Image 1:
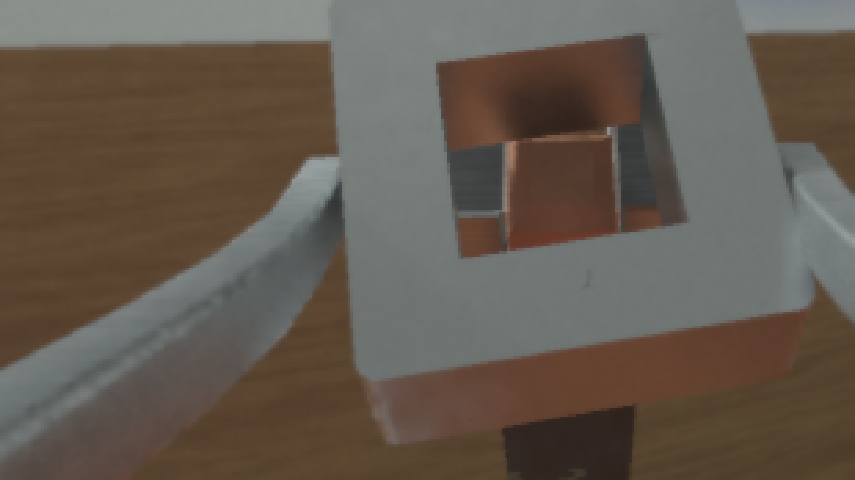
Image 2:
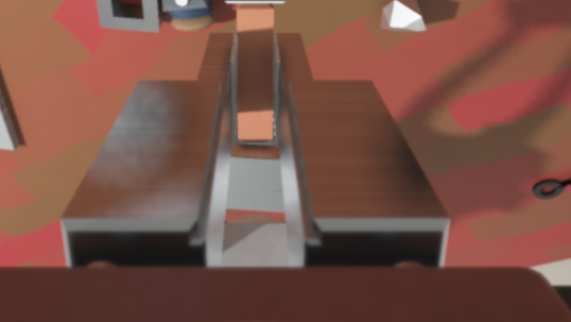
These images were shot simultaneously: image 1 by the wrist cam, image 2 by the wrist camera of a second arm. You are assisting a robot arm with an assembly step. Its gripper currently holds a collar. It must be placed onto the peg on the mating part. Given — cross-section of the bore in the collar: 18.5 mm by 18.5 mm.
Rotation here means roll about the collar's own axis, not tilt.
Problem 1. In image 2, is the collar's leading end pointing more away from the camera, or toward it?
toward
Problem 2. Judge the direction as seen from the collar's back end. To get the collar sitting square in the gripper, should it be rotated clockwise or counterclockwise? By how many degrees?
8° clockwise
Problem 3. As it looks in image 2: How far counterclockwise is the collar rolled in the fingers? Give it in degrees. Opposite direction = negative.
-8
